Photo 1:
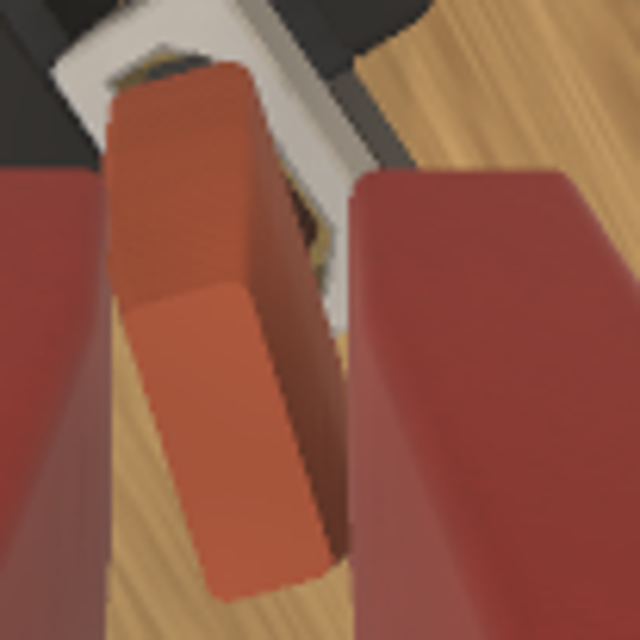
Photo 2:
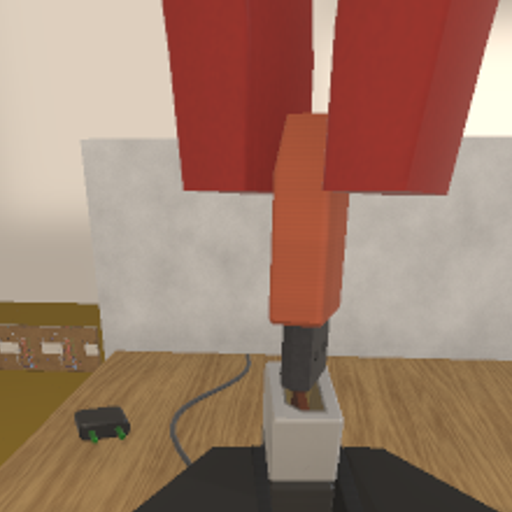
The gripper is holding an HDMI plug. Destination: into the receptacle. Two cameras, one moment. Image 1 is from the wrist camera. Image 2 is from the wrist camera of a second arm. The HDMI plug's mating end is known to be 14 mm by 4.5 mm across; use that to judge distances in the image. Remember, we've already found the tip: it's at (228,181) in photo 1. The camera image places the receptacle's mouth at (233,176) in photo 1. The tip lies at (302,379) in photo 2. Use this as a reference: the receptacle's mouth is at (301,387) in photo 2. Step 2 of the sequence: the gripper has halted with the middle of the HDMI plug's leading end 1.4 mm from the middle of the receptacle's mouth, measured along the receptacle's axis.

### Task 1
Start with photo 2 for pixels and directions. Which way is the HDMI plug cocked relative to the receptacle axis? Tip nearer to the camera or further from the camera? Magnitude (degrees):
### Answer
11 degrees nearer

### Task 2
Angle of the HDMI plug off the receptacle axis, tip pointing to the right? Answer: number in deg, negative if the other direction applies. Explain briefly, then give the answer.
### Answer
Tip at (302,379)
30 mm back along its center line: (317,143)
If it were straight, that would be at (323,144)
The difference has a component of 5.9 px to the left
At about 8.28 px/mm, that's 5.9 / 8.28 = 0.7 mm
Its back end leans asin(0.7 / 30) = 1° that way, so its tip points to the right
So: 1

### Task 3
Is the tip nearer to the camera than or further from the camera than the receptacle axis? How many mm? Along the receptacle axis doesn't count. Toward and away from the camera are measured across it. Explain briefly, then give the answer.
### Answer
Tip at (302,379), receptacle at (301,387)
Gap along the axis ≈ 1.4 mm
Pushed straight in, it lands at (301,387)
Its miss has a component of 0.1 px nearer to the camera
Scale that way ≈ 3.0 px/mm
Offset = 0.1 / 3.0 = 0.0 mm
So: 0.0 mm

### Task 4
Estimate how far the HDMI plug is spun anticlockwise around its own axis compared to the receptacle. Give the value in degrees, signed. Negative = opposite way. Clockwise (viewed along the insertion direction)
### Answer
-18
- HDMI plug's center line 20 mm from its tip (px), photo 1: (228,331)
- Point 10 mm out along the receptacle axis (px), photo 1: (211,213)
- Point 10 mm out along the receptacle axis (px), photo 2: (307,321)
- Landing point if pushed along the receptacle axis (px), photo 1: (231,176)
